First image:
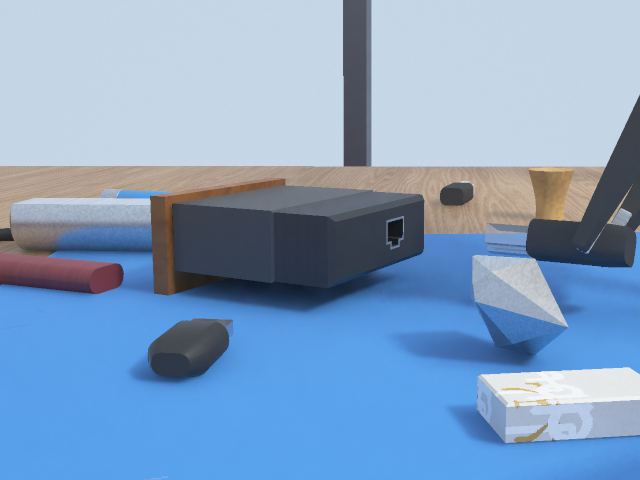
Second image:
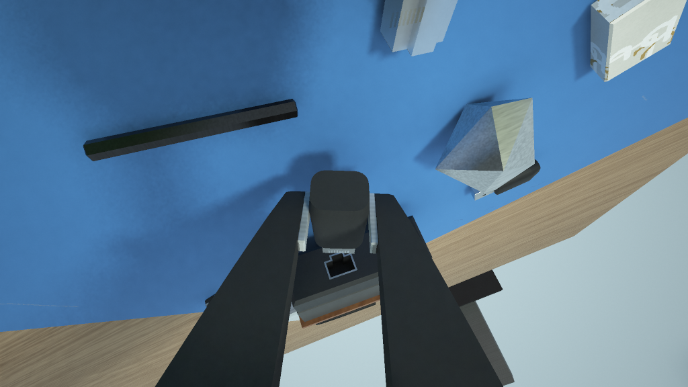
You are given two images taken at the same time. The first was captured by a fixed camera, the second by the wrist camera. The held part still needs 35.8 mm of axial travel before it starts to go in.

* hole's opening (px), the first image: [395, 230]
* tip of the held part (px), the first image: [490, 236]
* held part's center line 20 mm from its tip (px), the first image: [548, 240]
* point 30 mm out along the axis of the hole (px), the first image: [473, 236]
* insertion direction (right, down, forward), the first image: [-0.85, -0.08, 0.52]
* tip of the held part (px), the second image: [338, 244]
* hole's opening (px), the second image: [340, 266]
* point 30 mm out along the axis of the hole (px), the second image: [341, 247]
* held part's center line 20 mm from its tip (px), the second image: [339, 226]
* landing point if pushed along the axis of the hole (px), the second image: [338, 267]
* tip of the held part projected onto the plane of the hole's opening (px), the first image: [396, 228]
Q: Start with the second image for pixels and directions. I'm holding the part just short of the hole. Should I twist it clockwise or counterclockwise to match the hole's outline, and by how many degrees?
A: Counterclockwise, 21 degrees.
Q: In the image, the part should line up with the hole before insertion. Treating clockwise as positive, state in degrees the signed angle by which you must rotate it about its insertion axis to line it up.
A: -21°
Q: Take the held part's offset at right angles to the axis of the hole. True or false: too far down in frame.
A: True
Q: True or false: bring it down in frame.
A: False
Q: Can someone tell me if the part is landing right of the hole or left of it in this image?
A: It's landing left of it.
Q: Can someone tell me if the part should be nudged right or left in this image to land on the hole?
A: It should be nudged right.
